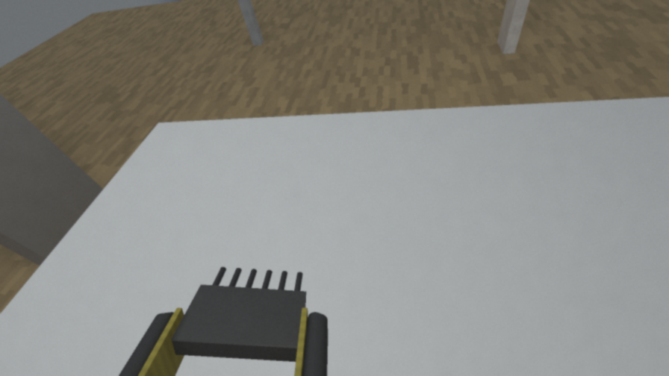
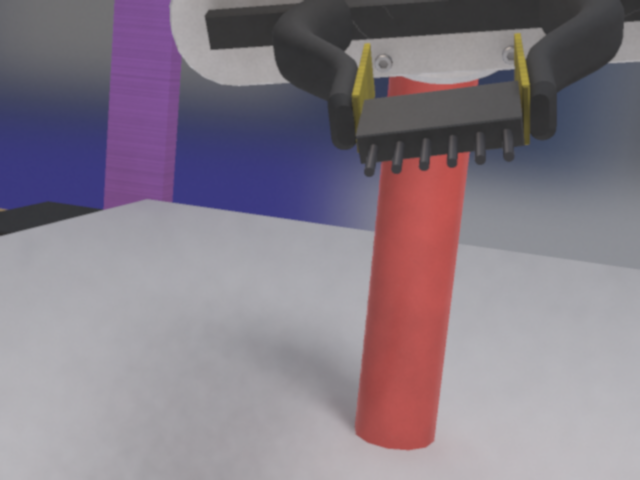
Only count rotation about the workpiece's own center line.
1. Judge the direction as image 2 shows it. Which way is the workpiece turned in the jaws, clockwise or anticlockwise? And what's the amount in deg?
4 degrees anticlockwise

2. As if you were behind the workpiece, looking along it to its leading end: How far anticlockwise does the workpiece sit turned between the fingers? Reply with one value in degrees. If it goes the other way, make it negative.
-4

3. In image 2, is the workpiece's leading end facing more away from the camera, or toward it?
toward
